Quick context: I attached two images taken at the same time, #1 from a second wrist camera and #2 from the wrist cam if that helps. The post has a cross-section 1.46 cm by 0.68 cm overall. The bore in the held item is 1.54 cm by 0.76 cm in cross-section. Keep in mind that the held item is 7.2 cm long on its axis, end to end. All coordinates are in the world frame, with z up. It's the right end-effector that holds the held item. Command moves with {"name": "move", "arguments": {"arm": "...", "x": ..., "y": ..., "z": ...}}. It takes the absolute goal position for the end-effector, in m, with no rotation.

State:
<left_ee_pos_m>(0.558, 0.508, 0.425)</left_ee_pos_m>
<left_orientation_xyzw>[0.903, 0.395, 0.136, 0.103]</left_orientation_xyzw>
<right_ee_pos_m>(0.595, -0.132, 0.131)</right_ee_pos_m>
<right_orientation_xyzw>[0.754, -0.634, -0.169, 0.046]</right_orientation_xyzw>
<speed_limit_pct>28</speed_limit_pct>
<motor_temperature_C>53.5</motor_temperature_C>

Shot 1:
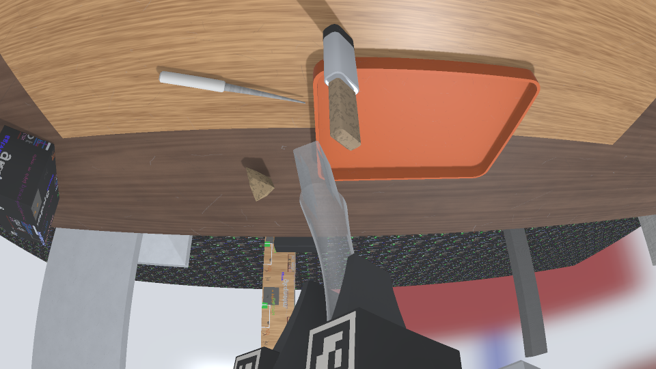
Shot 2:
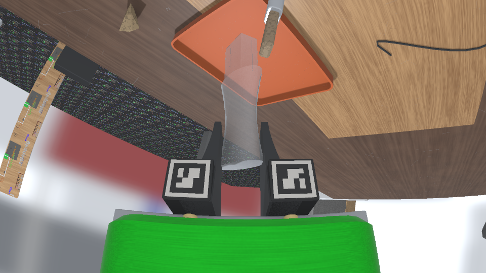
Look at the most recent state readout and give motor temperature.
53.5 C
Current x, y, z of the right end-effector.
(0.595, -0.132, 0.131)
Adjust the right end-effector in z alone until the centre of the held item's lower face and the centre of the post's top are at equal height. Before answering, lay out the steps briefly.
Now at (0.595, -0.132, 0.131)
Move by (0.000, 0.000, -0.002)
x: 0.595 + 0.000 = 0.595
y: -0.132 + 0.000 = -0.132
z: 0.131 - 0.002 = 0.129
=> {"name": "move", "arguments": {"arm": "right", "x": 0.595, "y": -0.132, "z": 0.129}}
